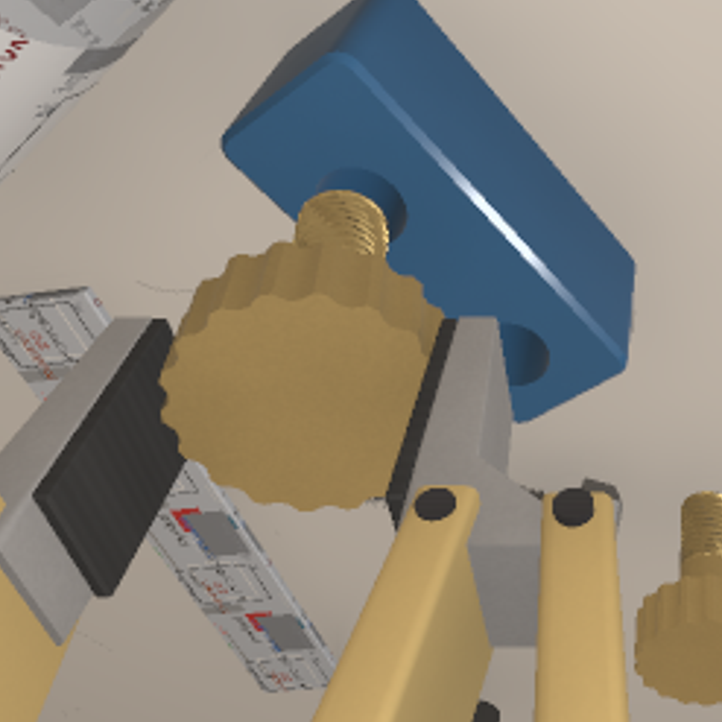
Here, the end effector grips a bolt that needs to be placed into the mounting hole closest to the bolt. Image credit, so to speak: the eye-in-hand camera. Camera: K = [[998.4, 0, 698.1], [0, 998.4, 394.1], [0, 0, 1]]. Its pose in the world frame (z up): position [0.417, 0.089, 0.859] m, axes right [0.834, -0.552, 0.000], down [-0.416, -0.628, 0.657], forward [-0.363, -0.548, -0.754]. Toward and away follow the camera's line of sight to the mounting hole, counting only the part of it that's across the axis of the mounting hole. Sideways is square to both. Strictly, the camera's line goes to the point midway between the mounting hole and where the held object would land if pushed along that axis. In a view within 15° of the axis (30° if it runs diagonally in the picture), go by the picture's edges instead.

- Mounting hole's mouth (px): (361,208)
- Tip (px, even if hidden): (344,227)
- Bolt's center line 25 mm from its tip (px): (331,300)
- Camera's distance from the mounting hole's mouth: 20.1 cm
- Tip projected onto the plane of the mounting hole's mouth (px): (355,205)
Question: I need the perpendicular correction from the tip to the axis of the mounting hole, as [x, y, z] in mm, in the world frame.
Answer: [0.3, -1.1, 0.0]
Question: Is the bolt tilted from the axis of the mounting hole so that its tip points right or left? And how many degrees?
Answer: 7° left
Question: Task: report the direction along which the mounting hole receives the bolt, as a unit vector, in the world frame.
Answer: [0.00, 0.00, -1.00]
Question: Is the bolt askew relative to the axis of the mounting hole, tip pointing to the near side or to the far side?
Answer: Far side
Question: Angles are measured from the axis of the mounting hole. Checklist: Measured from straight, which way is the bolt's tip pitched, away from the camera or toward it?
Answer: The tip is pitched 9° away from the camera.
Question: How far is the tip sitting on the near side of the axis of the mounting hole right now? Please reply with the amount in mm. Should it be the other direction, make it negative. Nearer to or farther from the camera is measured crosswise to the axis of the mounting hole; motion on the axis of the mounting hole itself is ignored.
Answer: 0.1
